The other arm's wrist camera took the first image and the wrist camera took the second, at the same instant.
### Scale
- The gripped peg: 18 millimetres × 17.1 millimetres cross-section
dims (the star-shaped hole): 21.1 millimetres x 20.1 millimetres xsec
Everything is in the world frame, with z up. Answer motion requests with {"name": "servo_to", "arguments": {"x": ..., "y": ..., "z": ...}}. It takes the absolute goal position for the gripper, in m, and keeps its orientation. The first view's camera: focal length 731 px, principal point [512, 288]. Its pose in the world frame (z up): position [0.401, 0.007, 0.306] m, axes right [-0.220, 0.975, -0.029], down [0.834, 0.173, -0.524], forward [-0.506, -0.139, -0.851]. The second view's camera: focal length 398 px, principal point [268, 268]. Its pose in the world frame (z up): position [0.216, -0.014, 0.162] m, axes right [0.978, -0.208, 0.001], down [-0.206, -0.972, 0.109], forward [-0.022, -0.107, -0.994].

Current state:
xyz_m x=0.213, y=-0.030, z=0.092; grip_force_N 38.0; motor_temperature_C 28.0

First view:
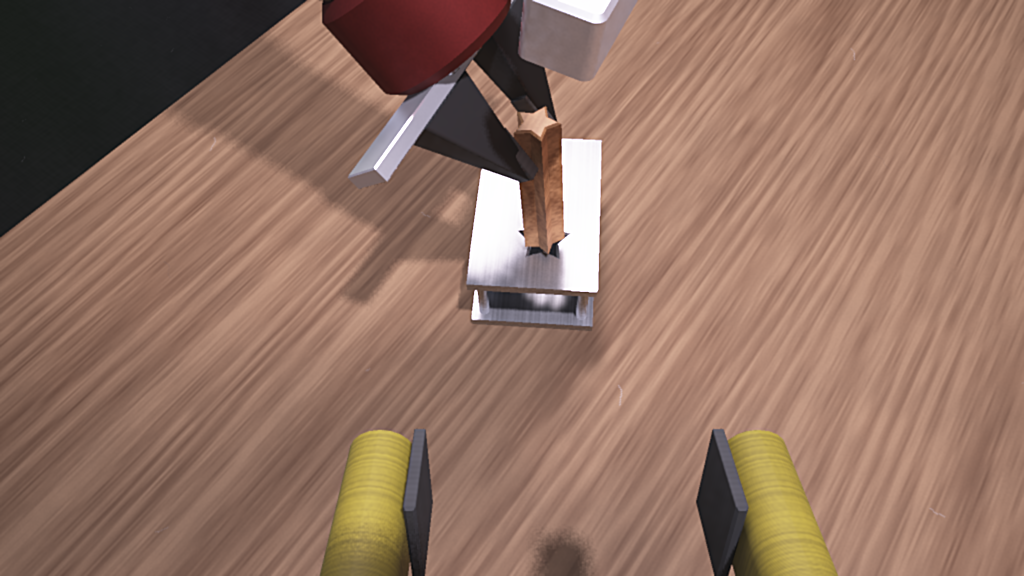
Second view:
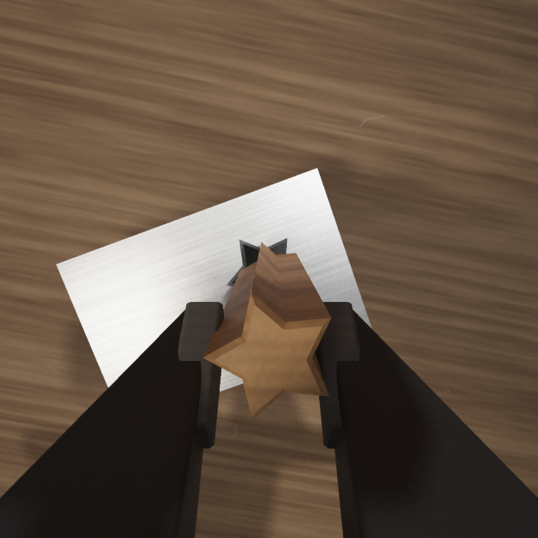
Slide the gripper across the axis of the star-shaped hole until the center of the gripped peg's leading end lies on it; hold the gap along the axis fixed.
{"name": "servo_to", "arguments": {"x": 0.211, "y": -0.030, "z": 0.092}}

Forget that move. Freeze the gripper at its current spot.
{"name": "servo_to", "arguments": {"x": 0.213, "y": -0.030, "z": 0.092}}
